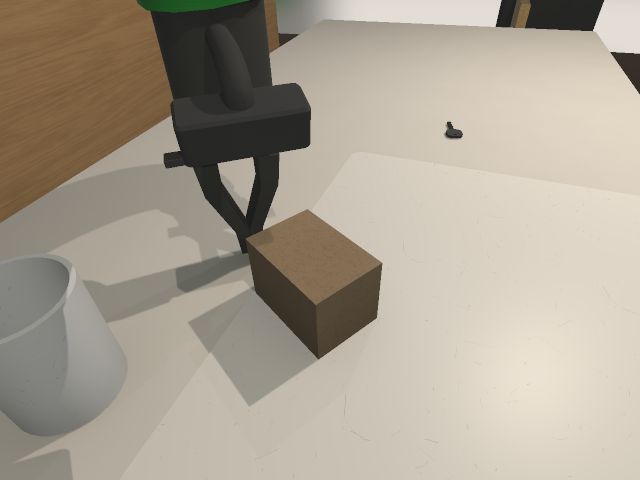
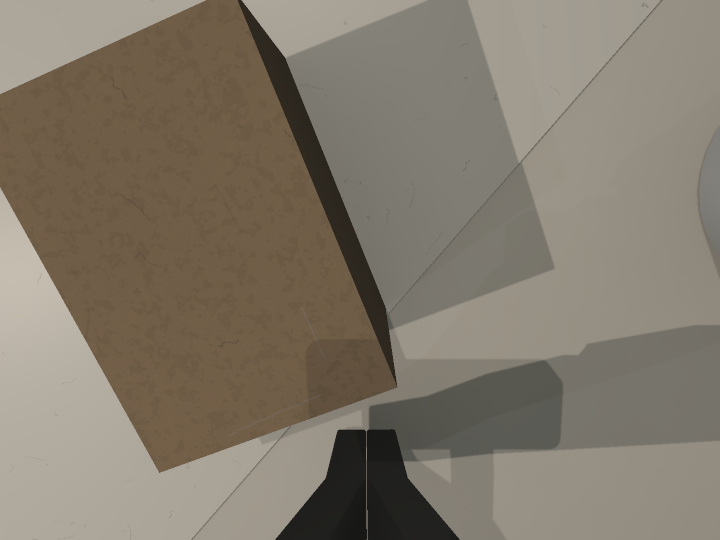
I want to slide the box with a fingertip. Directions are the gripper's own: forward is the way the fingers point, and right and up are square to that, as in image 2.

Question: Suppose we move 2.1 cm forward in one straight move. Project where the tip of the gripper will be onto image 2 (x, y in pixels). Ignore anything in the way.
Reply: (366, 425)

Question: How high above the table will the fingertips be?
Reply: -0.9 cm

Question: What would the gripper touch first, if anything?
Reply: The table

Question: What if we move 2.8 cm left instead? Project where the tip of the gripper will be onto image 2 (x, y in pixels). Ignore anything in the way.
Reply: (282, 459)
